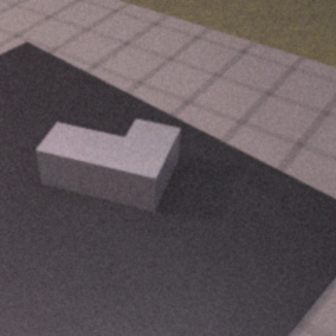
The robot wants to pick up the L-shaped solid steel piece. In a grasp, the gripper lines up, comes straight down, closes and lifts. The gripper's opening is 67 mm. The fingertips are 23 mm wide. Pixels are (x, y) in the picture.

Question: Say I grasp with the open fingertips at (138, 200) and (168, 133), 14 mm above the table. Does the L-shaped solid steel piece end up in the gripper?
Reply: Yes
